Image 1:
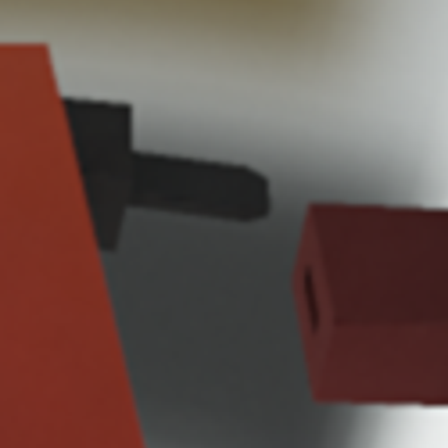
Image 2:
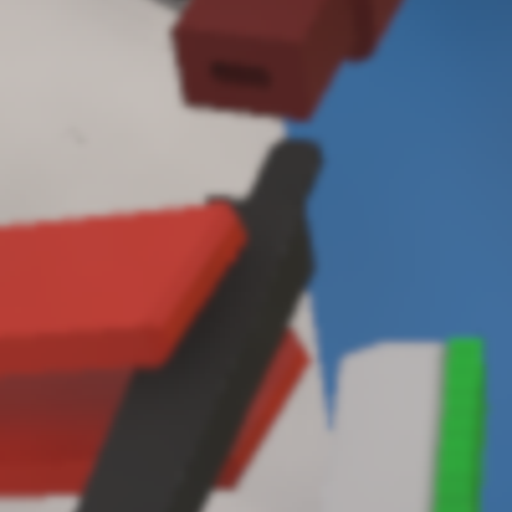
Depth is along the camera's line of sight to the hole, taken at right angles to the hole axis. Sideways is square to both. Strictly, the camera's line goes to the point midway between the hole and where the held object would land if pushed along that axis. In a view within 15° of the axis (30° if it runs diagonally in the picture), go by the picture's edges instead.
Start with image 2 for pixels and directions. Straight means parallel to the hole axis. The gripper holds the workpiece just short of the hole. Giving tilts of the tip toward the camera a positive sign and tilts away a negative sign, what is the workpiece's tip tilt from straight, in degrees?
+3°
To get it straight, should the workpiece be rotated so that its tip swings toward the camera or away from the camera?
Away from the camera
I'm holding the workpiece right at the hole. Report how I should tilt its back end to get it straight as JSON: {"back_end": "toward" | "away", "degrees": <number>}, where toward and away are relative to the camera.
{"back_end": "toward", "degrees": 3}
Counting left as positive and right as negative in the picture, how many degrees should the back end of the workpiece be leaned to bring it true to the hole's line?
4°
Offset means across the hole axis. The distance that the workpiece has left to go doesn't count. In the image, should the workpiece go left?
Yes
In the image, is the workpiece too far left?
No
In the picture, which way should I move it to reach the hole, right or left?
left
